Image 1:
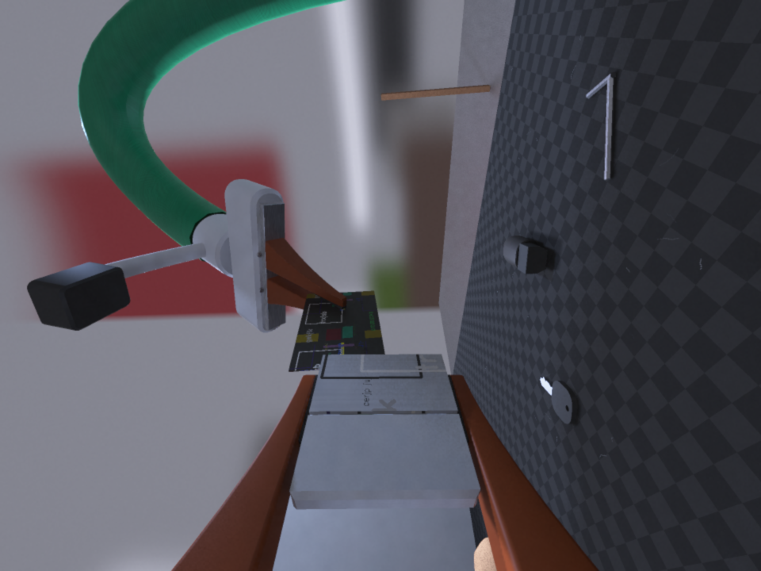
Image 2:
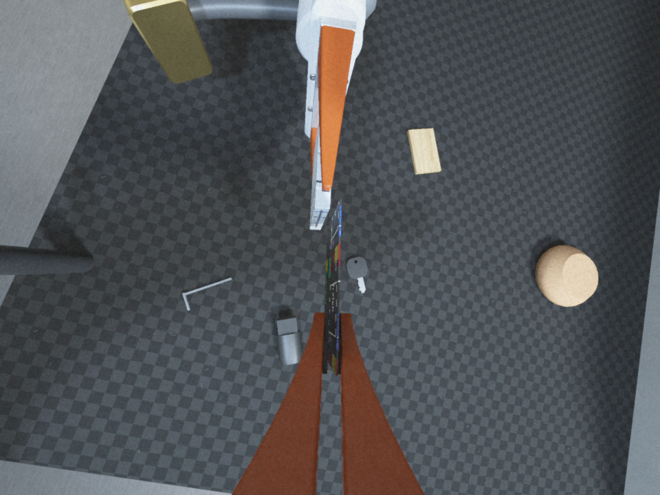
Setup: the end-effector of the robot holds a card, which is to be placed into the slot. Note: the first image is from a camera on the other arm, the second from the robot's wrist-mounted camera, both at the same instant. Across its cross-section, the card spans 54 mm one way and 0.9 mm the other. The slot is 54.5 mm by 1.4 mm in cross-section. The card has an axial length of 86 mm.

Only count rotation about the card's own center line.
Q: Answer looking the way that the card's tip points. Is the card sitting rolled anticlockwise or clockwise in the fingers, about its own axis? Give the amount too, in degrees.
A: clockwise, 8°

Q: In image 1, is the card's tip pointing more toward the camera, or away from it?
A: toward

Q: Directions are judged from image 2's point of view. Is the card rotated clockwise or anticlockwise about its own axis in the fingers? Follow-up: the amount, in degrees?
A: clockwise, 8°

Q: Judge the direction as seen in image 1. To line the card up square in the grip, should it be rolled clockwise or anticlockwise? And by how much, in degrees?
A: clockwise, 8°

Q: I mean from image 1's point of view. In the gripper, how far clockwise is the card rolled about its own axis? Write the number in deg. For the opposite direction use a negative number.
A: -8
